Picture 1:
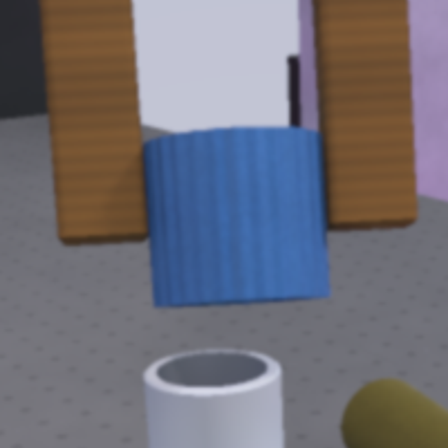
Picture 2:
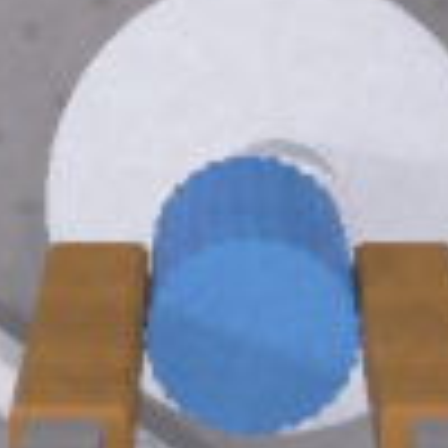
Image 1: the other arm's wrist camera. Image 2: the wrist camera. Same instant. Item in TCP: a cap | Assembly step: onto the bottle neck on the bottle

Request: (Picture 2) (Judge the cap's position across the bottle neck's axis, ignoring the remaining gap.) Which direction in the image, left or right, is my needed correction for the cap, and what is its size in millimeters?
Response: Right, 3.7 mm

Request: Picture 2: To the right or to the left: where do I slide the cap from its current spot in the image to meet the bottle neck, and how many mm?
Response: To the right, 3.7 mm

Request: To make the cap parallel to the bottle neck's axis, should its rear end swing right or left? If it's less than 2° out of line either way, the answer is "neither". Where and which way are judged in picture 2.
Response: neither

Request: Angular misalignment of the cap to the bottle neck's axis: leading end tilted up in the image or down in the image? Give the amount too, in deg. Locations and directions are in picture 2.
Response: 17° up

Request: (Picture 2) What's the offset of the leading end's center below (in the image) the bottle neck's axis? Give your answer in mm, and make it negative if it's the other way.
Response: 0.0
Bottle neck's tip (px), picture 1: (212, 369)
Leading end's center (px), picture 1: (242, 302)
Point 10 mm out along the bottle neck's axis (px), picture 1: (207, 282)
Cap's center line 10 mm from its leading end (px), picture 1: (236, 210)
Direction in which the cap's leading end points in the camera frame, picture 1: [0.06, 0.99, 0.13]
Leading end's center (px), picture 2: (249, 244)
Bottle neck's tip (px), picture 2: (282, 231)
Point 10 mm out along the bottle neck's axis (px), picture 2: (287, 249)
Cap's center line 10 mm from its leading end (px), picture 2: (250, 295)
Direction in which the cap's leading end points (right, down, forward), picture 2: [0.00, -0.21, 0.98]
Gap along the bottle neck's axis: 7.5 mm
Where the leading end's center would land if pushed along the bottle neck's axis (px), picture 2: (247, 231)
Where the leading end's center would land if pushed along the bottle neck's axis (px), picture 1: (245, 367)

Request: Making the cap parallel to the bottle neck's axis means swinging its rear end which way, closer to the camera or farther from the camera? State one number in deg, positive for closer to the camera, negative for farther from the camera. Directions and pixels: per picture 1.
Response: +17

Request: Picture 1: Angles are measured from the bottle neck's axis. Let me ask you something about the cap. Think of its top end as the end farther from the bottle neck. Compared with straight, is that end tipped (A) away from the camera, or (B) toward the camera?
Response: A
